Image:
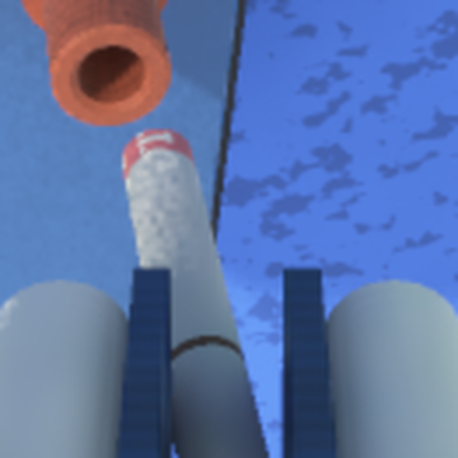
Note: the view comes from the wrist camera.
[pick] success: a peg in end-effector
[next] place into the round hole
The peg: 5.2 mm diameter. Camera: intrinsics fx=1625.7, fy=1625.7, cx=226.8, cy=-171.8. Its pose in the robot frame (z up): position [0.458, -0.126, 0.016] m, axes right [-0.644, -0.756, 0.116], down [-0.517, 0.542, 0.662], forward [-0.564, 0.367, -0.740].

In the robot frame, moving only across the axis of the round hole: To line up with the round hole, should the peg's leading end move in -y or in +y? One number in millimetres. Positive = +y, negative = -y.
1

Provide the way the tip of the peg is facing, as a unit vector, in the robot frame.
[-0.20, 0.25, -0.95]

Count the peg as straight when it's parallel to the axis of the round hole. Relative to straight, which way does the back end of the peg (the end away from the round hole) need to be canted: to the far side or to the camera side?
Far side

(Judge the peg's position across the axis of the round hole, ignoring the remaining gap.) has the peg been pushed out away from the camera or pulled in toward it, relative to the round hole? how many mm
pushed out away from the camera, 1 mm

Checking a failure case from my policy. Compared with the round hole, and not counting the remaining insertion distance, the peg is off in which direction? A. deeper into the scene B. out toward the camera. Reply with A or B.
A

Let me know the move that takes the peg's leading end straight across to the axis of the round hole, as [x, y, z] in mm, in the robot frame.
[2.0, 1.5, -0.1]

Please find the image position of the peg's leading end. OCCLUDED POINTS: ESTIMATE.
(156, 155)

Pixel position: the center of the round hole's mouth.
(111, 79)

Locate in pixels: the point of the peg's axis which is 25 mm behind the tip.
(208, 391)

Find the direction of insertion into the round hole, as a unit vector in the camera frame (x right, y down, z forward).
[-0.15, -0.43, 0.89]

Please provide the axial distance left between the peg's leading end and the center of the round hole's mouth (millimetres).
10 mm

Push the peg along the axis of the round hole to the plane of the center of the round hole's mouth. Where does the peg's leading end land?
(142, 81)

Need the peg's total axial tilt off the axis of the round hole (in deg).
3°
